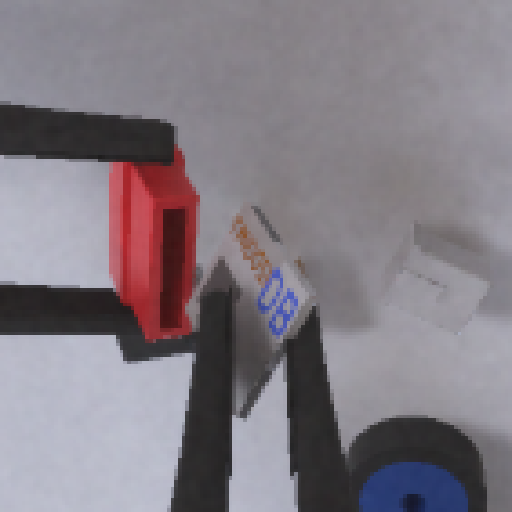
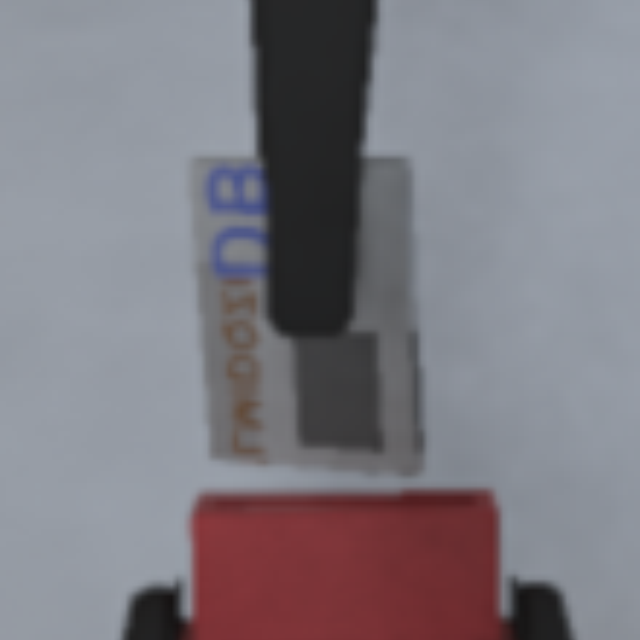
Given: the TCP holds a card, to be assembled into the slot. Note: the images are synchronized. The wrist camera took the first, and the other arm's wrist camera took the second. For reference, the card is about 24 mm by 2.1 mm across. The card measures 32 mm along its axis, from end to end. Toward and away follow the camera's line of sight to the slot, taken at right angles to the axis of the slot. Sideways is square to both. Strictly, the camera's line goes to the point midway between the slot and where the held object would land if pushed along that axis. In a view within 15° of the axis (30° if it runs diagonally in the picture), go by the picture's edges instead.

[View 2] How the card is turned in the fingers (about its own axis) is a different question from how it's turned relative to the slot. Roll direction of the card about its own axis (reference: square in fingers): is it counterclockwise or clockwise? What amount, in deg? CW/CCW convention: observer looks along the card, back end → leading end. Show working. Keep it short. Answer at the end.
Across its leading end, its midline runs from [215, 457] to [421, 474]
Square in the fingers, that would run from [200, 474] to [429, 457]
So it's rolled about 30° clockwise
Final answer: clockwise, 30°

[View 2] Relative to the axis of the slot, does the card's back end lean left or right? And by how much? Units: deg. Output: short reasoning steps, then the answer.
Leading end at [315, 466]
10 mm back along its center line: [309, 373]
If it were straight, that would be at [313, 372]
The difference has a component of 4.1 px left
At about 9.69 px/mm, that's 4.1 / 9.69 = 0.4 mm
Its back end leans asin(0.4 / 10) = 2° that way, so its leading end points right
Final answer: left, 2°

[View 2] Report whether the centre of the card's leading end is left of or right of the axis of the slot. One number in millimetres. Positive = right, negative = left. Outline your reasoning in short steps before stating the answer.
Leading end at [315, 466], slot at [344, 500]
Gap along the axis ≈ 1.6 mm
Pushed straight in, it lands at [315, 481]
Its miss has a component of 29.0 px left
Scale that way ≈ 9.74 px/mm
Offset = 29.0 / 9.74 = 3.0 mm
Final answer: -3.0

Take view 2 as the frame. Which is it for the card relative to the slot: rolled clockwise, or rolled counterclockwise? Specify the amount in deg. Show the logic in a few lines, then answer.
Across its leading end, its midline runs from [215, 457] to [421, 474]
Matched to the slot, that would run from [201, 472] to [430, 459]
So it's rolled about 26° clockwise
Final answer: clockwise, 26°

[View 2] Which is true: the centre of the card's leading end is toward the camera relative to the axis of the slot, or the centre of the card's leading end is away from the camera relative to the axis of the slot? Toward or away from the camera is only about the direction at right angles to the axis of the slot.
away
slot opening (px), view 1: [172, 270]
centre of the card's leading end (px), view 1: [219, 255]
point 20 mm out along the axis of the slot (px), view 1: [206, 336]
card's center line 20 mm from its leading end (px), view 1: [253, 316]
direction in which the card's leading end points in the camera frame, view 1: [-0.28, -0.44, 0.85]
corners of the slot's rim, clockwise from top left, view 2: [216, 497], [473, 493], [476, 504], [213, 508]
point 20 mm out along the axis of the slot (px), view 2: [342, 303]
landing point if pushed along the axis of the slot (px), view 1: [216, 250]
